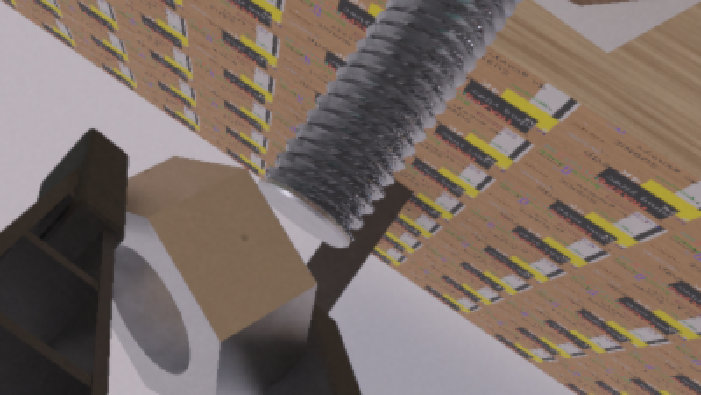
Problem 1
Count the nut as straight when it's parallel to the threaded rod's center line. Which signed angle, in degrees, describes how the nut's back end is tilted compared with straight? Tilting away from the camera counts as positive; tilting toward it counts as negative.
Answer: -24.1°

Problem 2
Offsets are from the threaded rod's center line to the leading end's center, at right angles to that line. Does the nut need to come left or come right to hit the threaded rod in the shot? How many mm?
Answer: Right, 4.2 mm

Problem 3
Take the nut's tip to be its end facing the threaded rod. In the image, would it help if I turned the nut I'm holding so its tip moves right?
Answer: No

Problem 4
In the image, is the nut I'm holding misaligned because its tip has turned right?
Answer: Yes

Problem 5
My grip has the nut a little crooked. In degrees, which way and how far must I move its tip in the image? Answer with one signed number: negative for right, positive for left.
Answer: 21.8°

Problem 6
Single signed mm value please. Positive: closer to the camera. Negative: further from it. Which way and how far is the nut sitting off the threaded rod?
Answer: 23.5

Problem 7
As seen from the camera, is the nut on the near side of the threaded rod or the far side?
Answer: near
